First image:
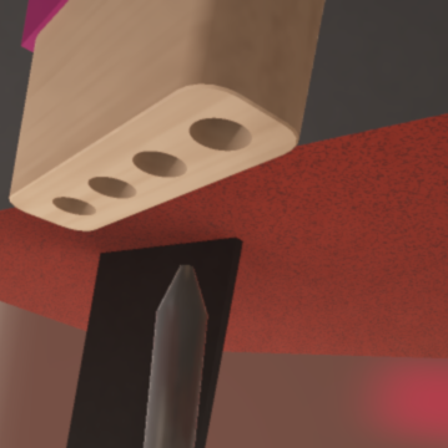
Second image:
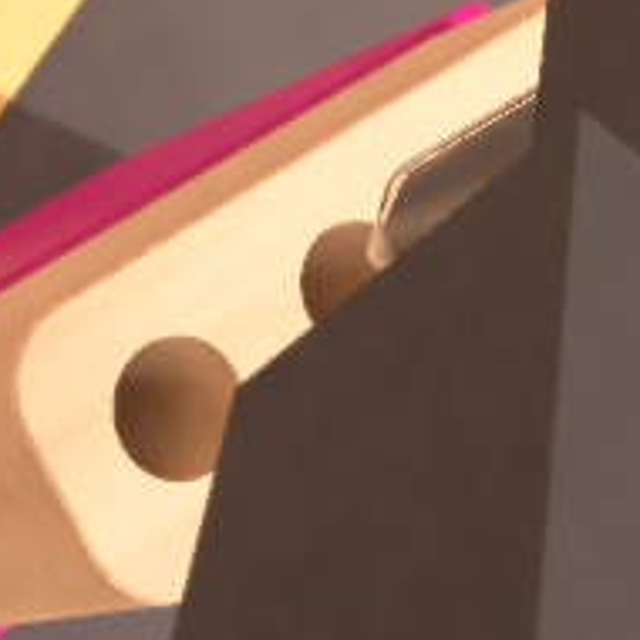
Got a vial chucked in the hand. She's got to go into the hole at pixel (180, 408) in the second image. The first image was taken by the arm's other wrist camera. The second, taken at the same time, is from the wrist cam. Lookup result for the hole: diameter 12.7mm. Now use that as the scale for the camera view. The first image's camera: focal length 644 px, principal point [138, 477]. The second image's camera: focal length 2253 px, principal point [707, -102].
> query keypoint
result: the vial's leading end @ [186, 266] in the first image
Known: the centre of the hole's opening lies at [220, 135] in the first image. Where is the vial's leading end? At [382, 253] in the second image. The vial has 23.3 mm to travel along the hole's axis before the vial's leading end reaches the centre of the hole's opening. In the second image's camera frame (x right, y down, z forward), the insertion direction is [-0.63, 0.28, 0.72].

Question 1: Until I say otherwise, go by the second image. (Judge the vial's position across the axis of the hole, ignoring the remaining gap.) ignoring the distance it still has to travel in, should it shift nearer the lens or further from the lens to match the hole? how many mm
nearer the lens, 9 mm

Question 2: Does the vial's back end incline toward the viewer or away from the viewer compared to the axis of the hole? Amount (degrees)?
Toward, 1°

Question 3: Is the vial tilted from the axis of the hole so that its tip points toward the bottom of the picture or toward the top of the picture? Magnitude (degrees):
Down, 6°

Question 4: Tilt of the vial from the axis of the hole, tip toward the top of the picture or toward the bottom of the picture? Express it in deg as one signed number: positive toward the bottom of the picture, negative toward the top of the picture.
6

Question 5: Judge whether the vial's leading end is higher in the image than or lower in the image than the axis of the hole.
Higher

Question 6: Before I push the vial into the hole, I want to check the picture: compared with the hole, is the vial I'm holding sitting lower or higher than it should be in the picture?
higher
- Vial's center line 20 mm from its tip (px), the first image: [177, 358]
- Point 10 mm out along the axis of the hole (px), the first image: [211, 185]
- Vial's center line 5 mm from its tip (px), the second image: [412, 237]
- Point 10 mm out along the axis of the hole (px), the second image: [235, 393]
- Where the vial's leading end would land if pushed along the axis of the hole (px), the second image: [246, 297]
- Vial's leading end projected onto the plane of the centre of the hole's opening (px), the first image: [206, 160]

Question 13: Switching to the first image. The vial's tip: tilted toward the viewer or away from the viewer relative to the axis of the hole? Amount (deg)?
Toward, 3°

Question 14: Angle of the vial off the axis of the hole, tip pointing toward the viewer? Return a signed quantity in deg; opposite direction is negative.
3
